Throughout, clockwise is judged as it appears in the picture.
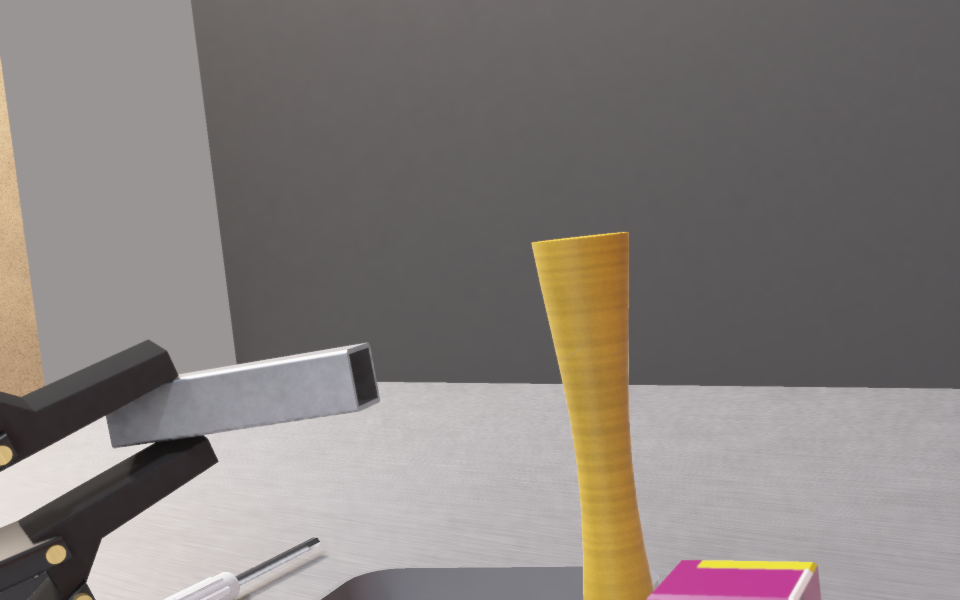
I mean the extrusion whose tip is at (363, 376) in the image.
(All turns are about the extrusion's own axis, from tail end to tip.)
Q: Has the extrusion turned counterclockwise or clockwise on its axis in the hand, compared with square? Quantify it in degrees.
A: clockwise, 21.9°
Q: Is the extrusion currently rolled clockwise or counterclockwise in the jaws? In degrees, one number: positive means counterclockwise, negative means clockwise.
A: -21.9
